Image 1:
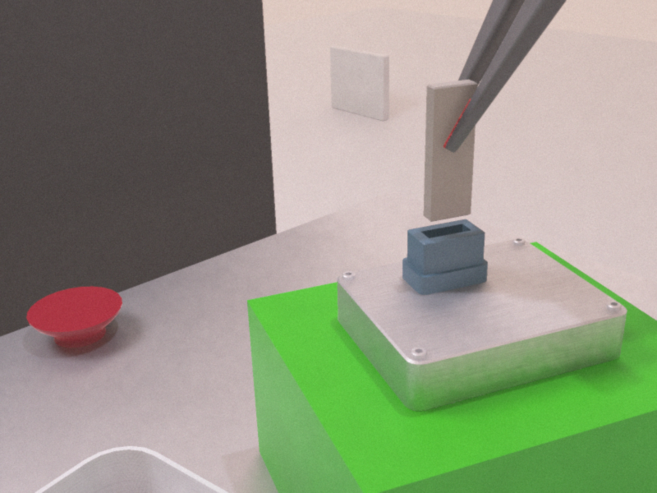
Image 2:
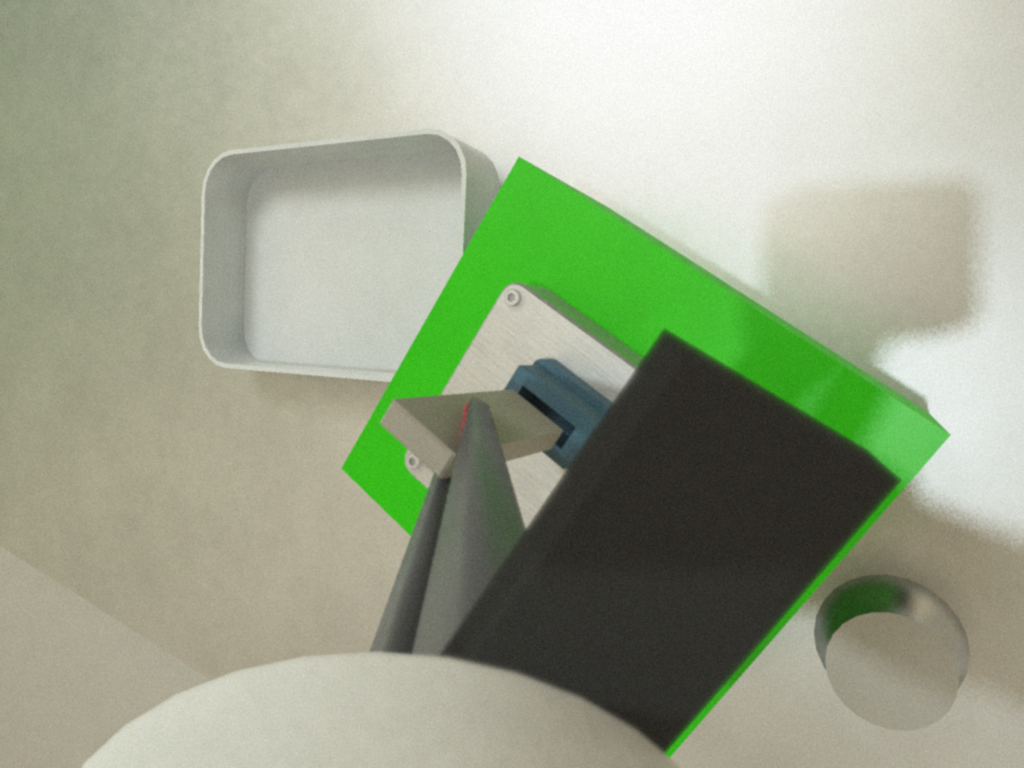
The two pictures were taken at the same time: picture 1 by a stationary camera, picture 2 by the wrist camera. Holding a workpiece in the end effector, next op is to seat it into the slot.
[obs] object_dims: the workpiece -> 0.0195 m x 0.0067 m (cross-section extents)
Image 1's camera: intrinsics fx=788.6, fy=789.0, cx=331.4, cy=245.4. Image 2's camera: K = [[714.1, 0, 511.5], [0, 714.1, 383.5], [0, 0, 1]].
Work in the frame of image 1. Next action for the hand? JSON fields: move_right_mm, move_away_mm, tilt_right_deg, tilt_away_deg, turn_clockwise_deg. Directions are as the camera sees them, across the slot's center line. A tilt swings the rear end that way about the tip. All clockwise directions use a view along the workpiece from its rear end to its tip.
{"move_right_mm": -0.2, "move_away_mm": -0.2, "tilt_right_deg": 0, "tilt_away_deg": 0, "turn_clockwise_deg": 0}
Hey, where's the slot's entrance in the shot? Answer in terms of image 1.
(446, 230)
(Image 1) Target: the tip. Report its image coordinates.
(447, 216)
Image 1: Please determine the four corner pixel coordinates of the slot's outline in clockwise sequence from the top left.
(420, 231), (462, 223), (471, 230), (429, 238)
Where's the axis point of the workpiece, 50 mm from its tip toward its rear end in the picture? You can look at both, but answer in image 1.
(451, 102)
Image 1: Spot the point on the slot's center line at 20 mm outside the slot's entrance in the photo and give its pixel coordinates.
(447, 188)
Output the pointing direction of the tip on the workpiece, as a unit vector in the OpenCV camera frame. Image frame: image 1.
[0.03, 0.91, 0.42]
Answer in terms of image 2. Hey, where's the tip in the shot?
(532, 418)
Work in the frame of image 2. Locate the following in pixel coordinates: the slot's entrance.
(541, 416)
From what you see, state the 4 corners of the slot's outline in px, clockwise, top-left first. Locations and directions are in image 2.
(522, 385), (575, 427), (561, 449), (509, 406)
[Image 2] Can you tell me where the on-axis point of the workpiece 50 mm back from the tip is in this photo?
(436, 435)
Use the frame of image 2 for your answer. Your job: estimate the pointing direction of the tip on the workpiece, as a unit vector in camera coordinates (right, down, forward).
[0.46, -0.03, 0.89]
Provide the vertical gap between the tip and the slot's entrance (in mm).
6.9 mm
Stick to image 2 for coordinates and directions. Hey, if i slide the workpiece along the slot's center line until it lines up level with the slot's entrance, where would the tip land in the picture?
(542, 417)
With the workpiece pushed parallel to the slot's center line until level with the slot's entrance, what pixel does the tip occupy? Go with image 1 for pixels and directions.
(446, 230)
